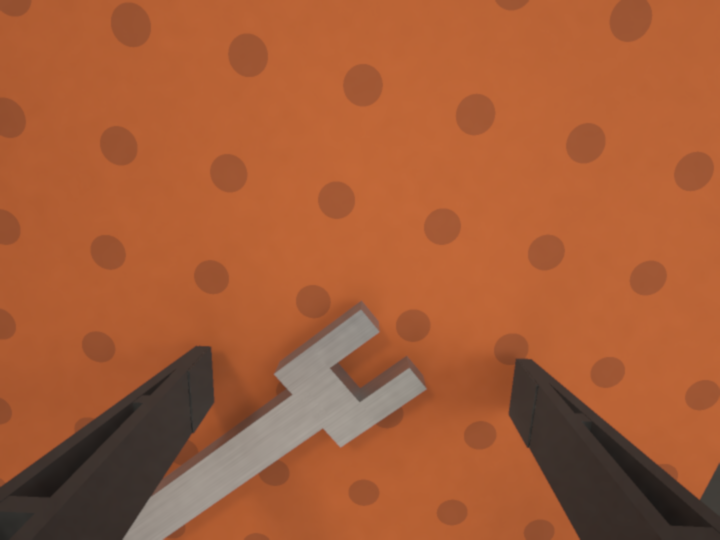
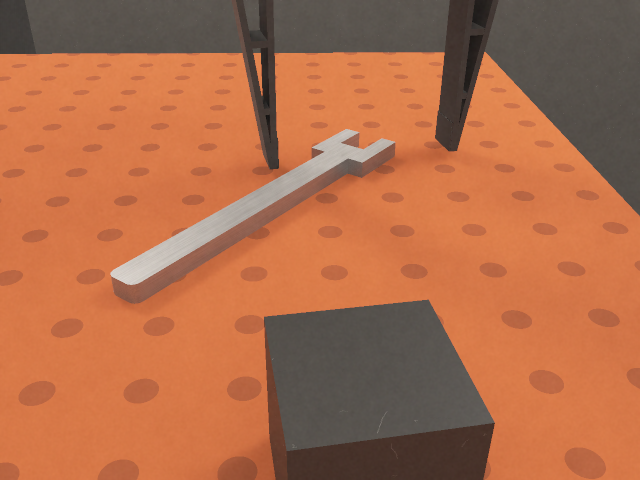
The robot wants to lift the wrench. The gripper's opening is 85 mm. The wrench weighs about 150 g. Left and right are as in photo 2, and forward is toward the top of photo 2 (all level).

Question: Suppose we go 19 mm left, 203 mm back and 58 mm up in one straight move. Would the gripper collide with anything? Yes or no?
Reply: No
